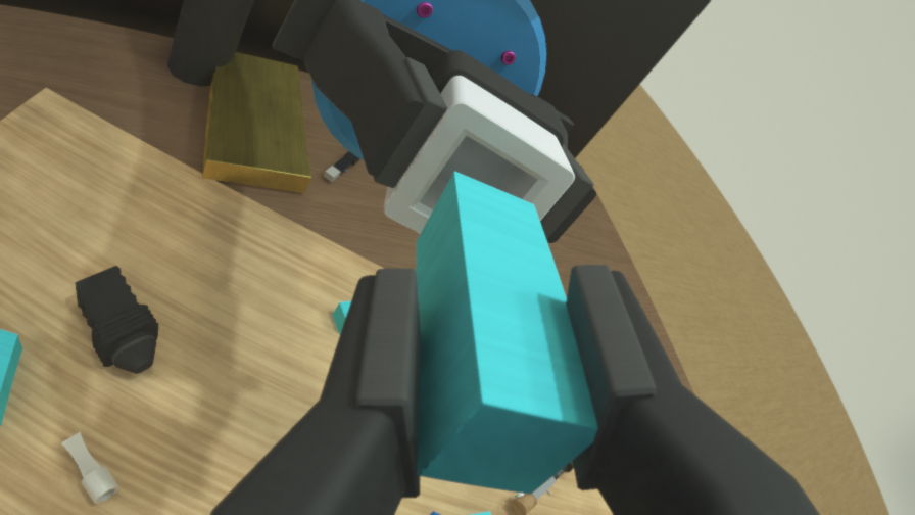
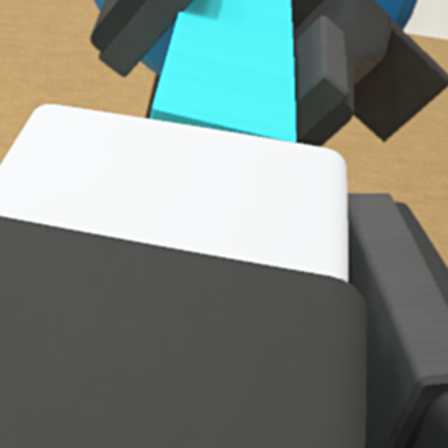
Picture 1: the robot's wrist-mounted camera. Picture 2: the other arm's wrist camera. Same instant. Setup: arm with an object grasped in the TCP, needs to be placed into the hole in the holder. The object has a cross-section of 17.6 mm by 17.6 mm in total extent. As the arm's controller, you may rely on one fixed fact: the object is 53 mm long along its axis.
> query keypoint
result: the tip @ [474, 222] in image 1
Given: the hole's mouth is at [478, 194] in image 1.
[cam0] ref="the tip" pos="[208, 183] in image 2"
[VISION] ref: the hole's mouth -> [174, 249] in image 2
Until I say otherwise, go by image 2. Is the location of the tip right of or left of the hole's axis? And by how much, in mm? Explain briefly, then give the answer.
Tip at [208, 183], hole at [174, 249]
Gap along the axis ≈ 13.7 mm
Pushed straight in, it lands at [191, 253]
Its miss has a component of 17.2 px right
Scale that way ≈ 8.93 px/mm
Offset = 17.2 / 8.93 = 1.9 mm
So: 1.9 mm right
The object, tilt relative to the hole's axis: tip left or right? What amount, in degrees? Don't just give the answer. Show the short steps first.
Tip at [208, 183]
50 mm back along its center line: [230, 22]
If it were straight, that would be at [242, 24]
The difference has a component of 12.7 px left
At about 5.53 px/mm, that's 12.7 / 5.53 = 2.3 mm
Its rear end leans asin(2.3 / 50) = 3° that way, so its tip points right
So: 3° right
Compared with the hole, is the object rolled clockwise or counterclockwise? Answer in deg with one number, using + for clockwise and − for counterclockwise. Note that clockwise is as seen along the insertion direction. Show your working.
Across its tip, its midline runs from [140, 166] to [275, 199]
Matched to the hole, that would run from [139, 173] to [277, 193]
So it's rolled about 7° counterclockwise
So: -7
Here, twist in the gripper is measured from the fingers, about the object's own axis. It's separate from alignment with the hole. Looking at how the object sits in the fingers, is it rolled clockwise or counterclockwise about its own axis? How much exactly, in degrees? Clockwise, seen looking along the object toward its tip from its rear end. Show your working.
Across its tip, its midline runs from [140, 166] to [275, 199]
Square in the fingers, that would run from [153, 142] to [259, 221]
So it's rolled about 27° clockwise
So: 27° clockwise
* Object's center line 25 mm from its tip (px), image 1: [487, 307]
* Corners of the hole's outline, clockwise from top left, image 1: [466, 138], [539, 182], [489, 243], [418, 205]
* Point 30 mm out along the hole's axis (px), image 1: [488, 276]
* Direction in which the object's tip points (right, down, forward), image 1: [-0.06, -0.60, 0.80]
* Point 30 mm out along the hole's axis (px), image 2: [209, 115]
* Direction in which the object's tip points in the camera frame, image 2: [-0.24, 0.57, -0.79]
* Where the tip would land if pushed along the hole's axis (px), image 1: [471, 190]
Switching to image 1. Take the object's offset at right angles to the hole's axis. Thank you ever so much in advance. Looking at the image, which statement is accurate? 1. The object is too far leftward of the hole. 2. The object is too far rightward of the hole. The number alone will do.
1
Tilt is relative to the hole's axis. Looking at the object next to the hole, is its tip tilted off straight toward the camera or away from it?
Its tip is tilted off toward the camera.
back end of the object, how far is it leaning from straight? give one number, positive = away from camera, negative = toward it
+2°
